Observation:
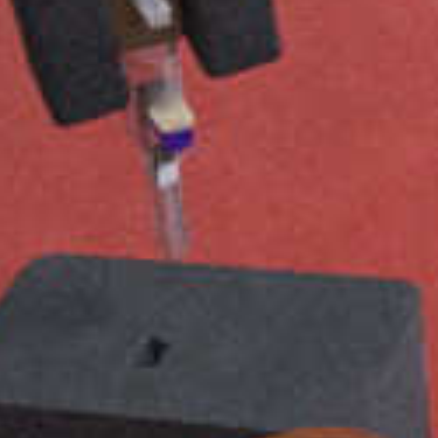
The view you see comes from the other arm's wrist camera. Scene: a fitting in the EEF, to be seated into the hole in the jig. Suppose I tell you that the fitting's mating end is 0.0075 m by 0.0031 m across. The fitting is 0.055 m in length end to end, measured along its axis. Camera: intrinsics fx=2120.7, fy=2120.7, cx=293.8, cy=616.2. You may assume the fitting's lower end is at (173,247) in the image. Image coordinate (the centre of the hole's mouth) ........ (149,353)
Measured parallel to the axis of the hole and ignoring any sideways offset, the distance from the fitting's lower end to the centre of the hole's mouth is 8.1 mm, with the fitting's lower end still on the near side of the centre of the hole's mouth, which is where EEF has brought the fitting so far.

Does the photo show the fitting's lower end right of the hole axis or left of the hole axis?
right

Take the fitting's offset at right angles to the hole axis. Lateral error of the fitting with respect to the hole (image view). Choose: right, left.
Right

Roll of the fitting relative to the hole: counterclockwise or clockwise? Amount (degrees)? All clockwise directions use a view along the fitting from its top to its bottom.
36° counterclockwise

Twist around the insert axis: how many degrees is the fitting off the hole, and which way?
36°, counterclockwise

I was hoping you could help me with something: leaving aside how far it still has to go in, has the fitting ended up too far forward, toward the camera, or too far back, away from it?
back

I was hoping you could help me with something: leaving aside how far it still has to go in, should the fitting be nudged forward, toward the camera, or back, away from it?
forward

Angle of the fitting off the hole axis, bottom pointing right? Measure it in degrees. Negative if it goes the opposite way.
0
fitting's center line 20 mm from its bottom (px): (152,105)
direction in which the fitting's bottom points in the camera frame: [0.10, 0.77, 0.63]
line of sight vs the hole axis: 58°
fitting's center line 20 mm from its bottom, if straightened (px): (152,105)
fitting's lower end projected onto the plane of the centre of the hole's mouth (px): (182,301)
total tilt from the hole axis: 0°
